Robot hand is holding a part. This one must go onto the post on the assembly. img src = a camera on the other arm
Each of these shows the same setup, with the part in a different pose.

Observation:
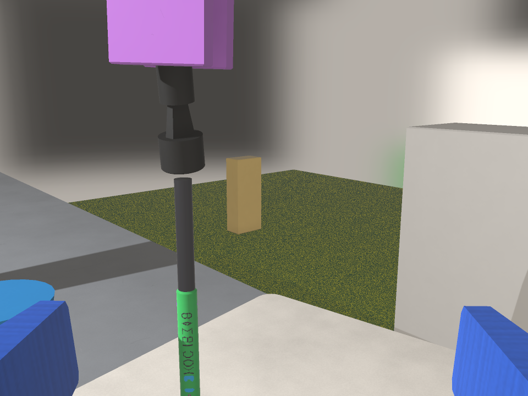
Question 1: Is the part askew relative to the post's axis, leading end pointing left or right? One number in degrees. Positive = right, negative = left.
3
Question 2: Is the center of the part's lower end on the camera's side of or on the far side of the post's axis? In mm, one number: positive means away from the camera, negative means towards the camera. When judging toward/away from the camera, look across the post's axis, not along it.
4
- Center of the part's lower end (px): (183, 167)
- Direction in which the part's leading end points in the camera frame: [0.02, 0.92, 0.40]

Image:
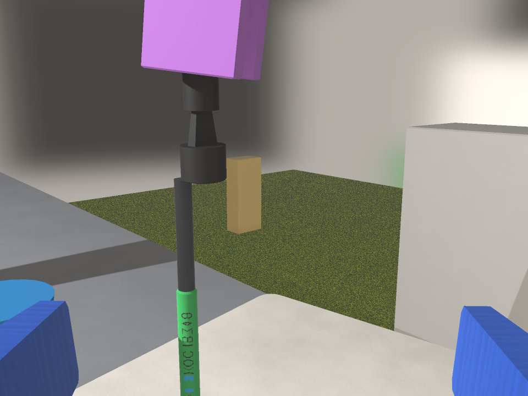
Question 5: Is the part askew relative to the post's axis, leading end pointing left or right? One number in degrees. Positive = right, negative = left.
1
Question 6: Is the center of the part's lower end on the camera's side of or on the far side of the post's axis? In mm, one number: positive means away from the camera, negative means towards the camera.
-3
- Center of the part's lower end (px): (204, 179)
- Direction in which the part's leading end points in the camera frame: [0.00, 0.97, 0.25]

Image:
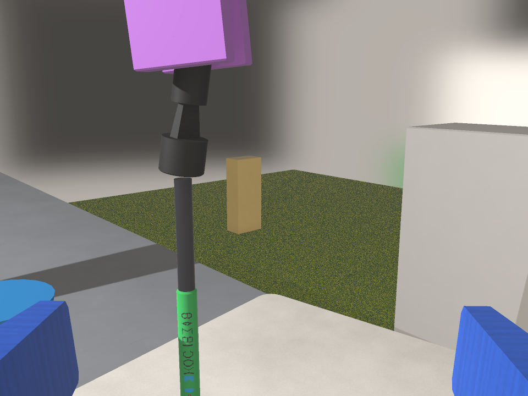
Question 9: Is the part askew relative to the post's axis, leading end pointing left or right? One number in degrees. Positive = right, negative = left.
-8
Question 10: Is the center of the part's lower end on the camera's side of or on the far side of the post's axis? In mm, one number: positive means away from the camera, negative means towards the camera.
-2
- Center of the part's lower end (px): (181, 171)
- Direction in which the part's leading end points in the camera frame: [-0.15, 0.96, 0.25]

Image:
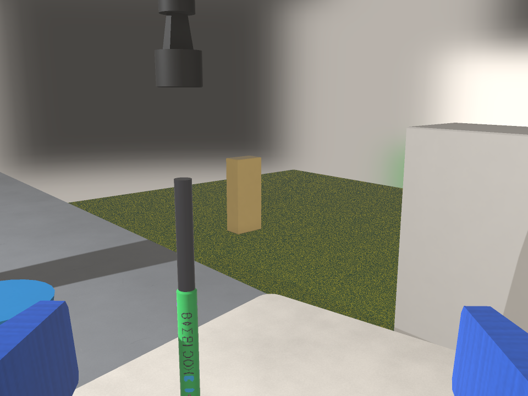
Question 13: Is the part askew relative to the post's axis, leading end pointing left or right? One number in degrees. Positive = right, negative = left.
0
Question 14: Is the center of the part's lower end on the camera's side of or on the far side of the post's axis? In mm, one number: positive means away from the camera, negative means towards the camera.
0
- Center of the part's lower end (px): (179, 87)
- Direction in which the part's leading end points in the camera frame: [0.00, 0.98, 0.22]

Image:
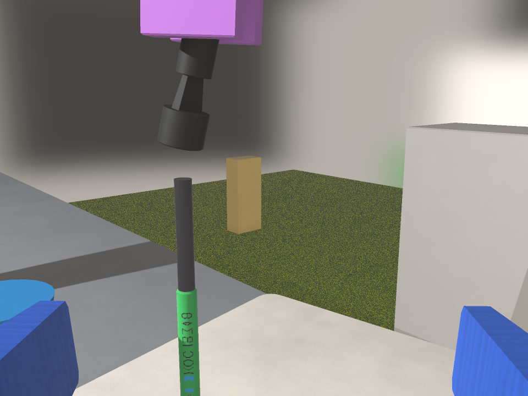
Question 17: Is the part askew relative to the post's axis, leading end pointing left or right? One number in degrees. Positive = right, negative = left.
-12
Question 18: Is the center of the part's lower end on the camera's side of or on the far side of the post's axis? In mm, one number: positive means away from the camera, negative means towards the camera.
-2
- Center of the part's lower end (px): (180, 144)
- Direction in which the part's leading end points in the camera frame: [-0.23, 0.94, 0.26]
